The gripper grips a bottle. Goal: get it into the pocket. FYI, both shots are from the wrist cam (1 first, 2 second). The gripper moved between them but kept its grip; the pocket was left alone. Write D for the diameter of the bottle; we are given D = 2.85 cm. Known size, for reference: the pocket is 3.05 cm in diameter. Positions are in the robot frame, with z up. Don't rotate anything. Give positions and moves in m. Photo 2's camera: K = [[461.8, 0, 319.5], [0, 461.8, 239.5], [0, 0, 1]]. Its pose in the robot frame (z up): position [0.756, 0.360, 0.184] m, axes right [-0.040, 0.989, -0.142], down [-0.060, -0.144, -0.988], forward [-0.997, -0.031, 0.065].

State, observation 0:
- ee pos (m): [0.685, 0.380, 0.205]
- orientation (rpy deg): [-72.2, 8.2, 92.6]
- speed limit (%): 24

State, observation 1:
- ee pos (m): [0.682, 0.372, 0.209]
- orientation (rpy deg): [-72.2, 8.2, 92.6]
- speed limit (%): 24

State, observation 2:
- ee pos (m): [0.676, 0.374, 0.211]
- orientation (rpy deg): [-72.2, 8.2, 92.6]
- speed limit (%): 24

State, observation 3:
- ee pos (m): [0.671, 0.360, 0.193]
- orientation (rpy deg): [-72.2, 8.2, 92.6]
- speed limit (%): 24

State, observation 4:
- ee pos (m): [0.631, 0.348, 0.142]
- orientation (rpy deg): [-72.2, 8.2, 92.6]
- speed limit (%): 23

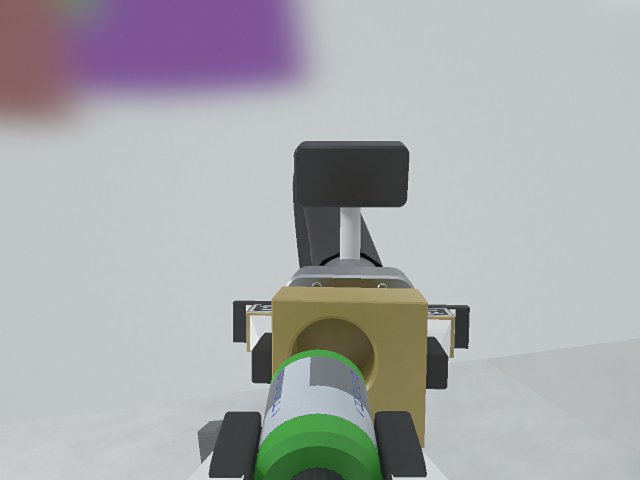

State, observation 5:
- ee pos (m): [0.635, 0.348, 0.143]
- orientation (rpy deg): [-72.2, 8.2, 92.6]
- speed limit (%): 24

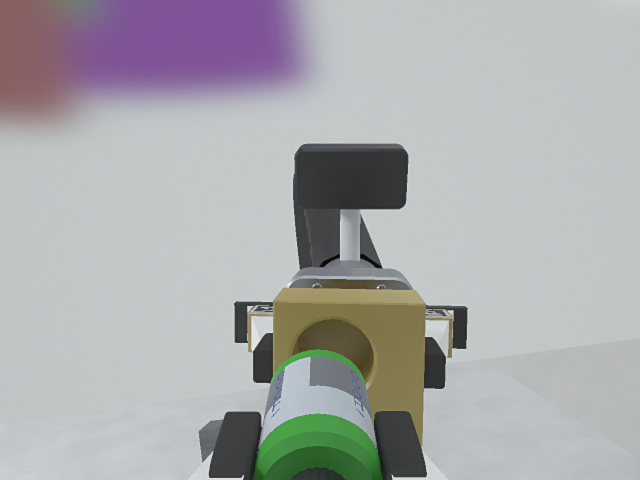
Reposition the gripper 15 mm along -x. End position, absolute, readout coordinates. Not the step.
[0.620, 0.348, 0.143]
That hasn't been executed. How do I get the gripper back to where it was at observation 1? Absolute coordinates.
[0.682, 0.372, 0.209]
